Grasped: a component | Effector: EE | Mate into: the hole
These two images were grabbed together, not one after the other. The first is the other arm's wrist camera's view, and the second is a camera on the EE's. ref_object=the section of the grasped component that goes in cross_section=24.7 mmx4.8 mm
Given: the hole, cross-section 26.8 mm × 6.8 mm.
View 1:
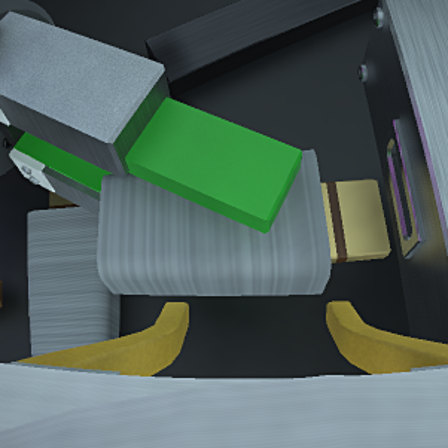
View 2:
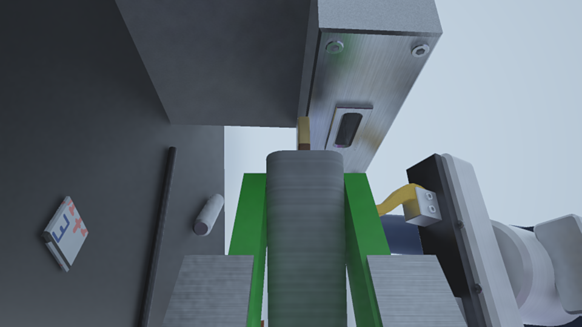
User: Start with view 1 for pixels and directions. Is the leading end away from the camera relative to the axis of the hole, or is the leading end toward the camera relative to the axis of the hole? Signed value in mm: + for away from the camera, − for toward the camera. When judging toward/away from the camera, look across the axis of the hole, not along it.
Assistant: 18
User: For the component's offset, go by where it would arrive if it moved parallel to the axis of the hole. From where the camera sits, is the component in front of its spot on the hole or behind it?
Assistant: behind
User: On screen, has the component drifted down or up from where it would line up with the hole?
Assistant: Down
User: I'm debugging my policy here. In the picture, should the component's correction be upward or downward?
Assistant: Upward
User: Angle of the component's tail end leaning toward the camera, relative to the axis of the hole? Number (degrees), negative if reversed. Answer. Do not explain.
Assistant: 0
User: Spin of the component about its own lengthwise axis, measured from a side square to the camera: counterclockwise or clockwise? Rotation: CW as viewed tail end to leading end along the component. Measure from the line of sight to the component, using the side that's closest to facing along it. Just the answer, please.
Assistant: counterclockwise
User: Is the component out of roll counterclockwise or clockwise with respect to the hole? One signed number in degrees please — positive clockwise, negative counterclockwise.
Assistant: -3
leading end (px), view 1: (382, 217)
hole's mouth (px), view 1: (399, 189)
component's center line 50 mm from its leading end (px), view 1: (215, 229)
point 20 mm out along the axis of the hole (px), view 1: (326, 195)
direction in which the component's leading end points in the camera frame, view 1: [1.00, -0.06, 0.02]
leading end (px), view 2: (302, 131)
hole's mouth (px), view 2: (346, 131)
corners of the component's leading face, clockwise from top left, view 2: (298, 116), (309, 116), (306, 145), (297, 145)
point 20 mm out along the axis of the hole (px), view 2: (349, 172)
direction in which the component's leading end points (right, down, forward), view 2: [0.00, -0.89, 0.45]
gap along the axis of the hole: 0 mm
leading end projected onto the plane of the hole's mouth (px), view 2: (302, 131)
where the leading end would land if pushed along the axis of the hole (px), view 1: (383, 217)
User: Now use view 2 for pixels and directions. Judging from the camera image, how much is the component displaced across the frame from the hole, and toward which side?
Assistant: 19 mm toward the left
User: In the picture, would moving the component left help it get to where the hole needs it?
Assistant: No
